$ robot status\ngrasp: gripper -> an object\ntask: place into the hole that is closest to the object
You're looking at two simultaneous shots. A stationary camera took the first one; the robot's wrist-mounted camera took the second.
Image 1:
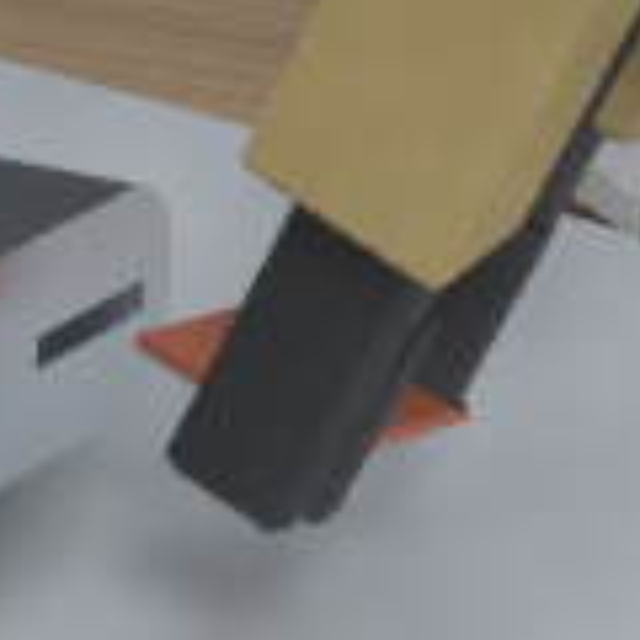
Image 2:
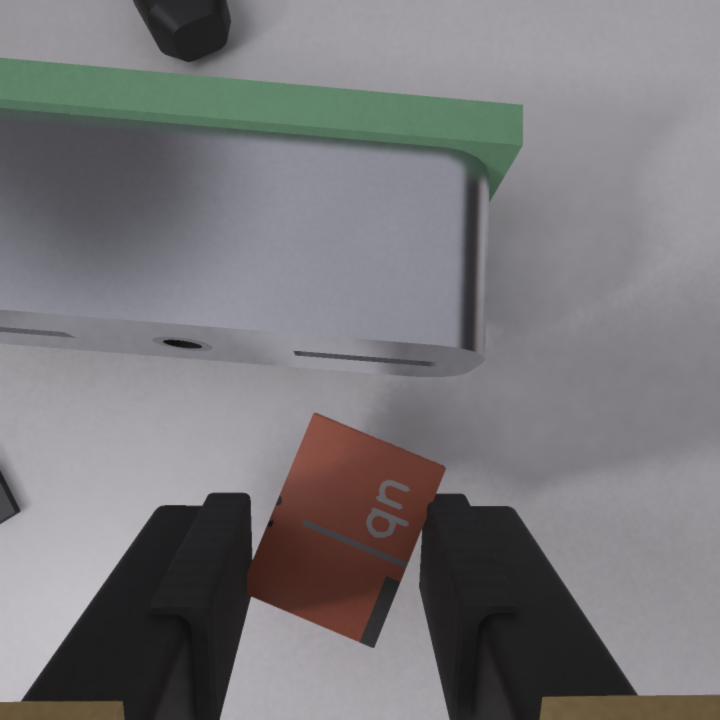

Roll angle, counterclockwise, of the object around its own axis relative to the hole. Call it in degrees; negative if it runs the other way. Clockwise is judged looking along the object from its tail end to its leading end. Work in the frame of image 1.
0
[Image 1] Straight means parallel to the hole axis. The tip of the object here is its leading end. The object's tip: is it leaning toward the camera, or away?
away
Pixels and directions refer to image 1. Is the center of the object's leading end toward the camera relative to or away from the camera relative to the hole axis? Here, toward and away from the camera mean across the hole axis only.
away
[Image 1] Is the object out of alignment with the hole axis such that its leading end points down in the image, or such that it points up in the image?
up
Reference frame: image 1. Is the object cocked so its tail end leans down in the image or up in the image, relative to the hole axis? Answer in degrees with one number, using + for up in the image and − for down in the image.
-15
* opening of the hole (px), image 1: (91, 323)
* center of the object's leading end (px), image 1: (208, 320)
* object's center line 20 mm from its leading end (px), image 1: (325, 391)
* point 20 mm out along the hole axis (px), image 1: (239, 355)
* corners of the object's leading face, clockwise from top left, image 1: (135, 331), (281, 294), (278, 310), (133, 347)
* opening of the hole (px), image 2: (366, 359)
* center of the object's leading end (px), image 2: (379, 439)
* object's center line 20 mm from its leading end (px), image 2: (334, 550)
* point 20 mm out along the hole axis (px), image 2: (358, 473)
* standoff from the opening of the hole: 14 mm
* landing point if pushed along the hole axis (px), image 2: (384, 357)
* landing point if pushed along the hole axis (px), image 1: (104, 299)
